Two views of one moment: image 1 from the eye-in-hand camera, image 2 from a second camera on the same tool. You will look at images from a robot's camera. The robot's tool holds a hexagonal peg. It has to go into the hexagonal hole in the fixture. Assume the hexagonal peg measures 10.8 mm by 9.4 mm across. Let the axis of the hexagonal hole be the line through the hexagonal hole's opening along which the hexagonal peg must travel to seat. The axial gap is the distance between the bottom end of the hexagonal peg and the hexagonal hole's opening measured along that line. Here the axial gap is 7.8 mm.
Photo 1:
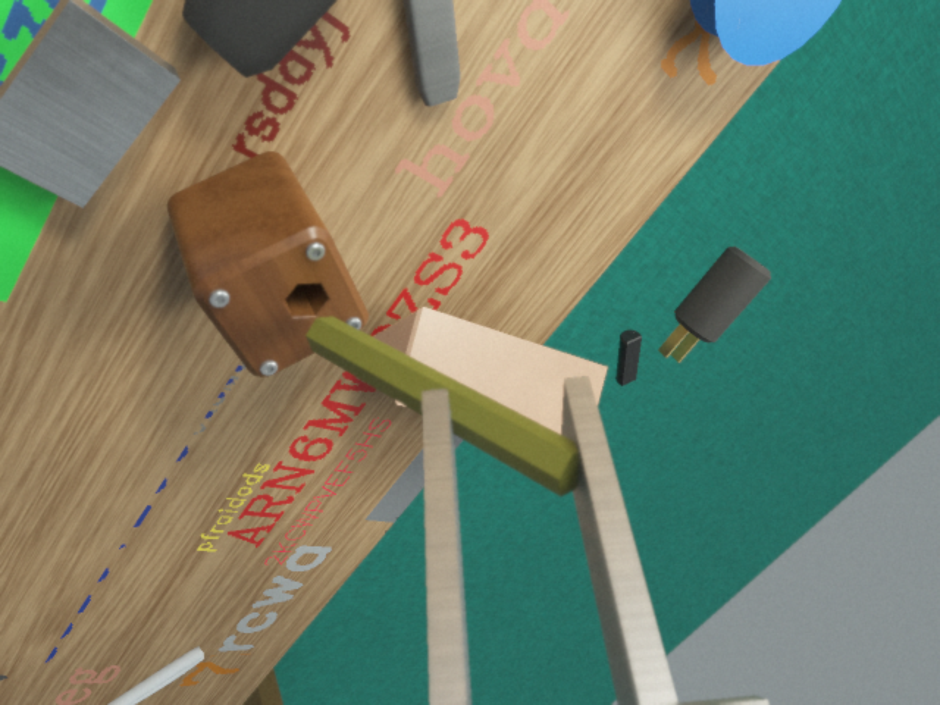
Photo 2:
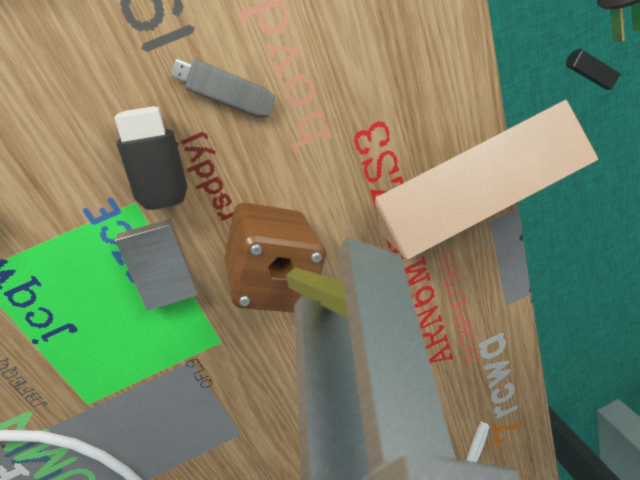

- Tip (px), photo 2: (297, 279)
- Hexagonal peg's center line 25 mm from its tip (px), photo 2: (311, 284)
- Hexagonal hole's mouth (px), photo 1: (306, 300)
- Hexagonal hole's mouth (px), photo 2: (281, 268)
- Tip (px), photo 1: (322, 333)
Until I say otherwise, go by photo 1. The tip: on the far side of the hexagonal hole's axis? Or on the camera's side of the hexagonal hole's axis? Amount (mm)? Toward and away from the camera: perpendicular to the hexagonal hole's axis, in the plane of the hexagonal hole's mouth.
6 mm to the far side
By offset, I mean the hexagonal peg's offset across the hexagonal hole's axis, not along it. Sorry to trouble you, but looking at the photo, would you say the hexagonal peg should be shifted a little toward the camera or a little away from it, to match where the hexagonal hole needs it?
toward
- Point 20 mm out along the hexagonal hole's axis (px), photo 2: (290, 290)
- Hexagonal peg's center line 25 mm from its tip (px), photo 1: (383, 367)
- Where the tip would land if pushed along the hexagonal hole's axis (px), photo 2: (293, 270)
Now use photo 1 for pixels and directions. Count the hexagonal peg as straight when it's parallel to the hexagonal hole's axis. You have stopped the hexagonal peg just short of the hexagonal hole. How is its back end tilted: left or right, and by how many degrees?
Right, 23°
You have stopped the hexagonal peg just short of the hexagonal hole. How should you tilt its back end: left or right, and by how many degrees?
Left, 23°
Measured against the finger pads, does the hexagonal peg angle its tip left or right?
Left
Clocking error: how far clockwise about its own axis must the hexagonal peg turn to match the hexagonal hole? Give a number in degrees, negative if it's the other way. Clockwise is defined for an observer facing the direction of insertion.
-8
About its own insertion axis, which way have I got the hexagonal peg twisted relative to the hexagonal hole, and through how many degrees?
Clockwise, through 8 degrees.
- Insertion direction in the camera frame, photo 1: [-0.44, -0.62, 0.65]
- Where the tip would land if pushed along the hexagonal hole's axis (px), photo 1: (314, 316)
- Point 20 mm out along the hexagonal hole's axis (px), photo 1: (329, 346)
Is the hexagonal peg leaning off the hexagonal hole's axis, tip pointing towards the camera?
No
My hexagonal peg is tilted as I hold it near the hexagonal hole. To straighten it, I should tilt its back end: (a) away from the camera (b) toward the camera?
a
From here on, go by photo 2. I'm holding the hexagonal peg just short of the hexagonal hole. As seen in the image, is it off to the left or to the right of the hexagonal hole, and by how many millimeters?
To the right, 5 mm
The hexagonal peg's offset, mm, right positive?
5 mm
